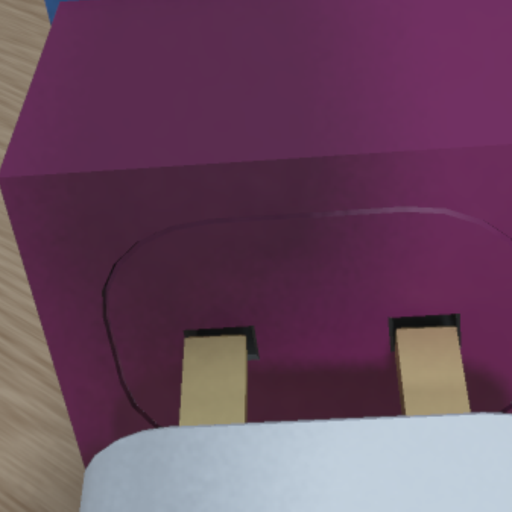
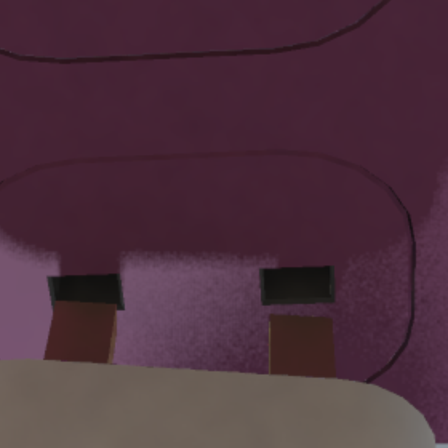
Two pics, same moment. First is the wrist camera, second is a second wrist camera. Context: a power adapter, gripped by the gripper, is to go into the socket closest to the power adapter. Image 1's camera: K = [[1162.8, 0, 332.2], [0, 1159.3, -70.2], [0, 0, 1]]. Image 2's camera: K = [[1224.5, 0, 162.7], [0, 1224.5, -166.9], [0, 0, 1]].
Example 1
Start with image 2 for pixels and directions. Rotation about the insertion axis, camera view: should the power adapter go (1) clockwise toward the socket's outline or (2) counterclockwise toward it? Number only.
2

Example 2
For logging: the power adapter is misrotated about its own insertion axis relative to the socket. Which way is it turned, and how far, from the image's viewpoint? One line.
clockwise 5 degrees

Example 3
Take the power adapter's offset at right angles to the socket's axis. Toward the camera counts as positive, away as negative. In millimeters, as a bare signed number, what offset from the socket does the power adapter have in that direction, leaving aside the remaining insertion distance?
-2.1

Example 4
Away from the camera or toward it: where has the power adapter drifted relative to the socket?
Away from it

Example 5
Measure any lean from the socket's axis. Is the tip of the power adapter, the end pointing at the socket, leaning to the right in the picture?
Yes

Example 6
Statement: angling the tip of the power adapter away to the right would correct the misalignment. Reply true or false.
false

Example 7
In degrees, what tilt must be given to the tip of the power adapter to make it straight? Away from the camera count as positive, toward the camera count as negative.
-4°
